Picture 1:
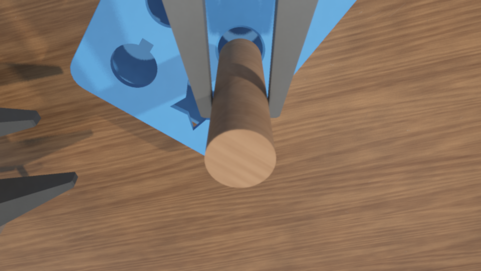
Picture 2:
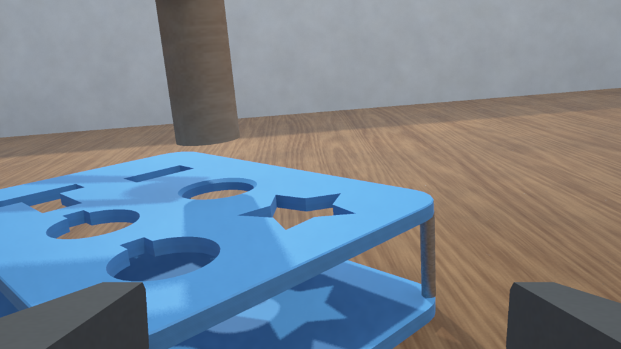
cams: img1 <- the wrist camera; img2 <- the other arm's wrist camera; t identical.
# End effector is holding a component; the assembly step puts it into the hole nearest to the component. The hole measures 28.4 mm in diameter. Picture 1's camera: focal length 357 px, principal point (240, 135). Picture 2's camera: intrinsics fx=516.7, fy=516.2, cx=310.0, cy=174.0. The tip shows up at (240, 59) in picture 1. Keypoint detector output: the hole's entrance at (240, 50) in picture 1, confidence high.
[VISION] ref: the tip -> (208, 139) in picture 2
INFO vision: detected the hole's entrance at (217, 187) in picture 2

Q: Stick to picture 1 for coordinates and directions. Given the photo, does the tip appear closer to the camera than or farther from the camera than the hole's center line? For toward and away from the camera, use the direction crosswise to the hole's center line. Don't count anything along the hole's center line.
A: closer

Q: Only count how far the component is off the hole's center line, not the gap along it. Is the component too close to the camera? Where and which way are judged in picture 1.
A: Yes.
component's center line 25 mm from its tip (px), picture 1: (240, 76)
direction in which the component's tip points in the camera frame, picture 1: [0.00, -0.53, 0.85]
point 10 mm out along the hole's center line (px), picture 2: (214, 163)
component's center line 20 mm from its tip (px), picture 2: (201, 88)
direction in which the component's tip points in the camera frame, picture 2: [0.08, 0.97, 0.24]
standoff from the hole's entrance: 20 mm
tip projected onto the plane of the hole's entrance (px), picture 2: (214, 188)
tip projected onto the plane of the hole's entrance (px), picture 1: (240, 48)

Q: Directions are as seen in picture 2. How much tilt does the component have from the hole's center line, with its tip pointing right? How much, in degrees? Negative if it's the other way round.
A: 0
